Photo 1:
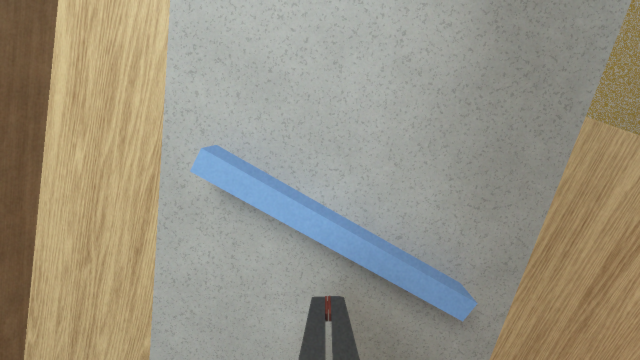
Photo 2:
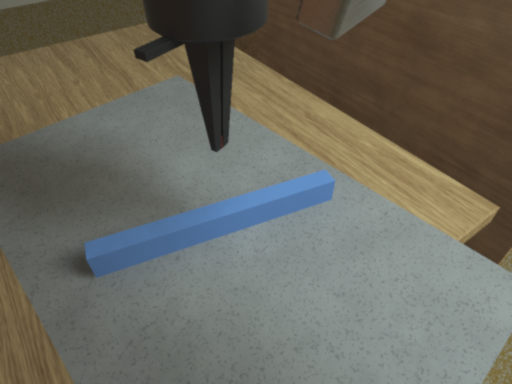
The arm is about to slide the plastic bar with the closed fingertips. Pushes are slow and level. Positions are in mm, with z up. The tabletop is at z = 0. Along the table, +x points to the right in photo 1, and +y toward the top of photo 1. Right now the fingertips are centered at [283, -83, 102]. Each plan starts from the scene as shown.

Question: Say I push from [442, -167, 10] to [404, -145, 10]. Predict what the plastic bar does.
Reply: It slides along with almost no turn.

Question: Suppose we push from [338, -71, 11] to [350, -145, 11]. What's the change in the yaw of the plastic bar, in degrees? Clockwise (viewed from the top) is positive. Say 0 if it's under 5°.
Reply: 16

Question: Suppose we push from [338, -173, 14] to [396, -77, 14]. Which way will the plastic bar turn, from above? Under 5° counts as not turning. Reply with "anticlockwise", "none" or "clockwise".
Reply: anticlockwise

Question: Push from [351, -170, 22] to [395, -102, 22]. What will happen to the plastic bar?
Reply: It slides, and turns counterclockwise by about 15° (seen from above).

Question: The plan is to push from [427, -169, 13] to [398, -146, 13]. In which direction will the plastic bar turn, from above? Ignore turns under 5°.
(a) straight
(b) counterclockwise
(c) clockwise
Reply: a

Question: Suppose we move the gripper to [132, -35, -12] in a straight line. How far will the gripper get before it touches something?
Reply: About 175 mm
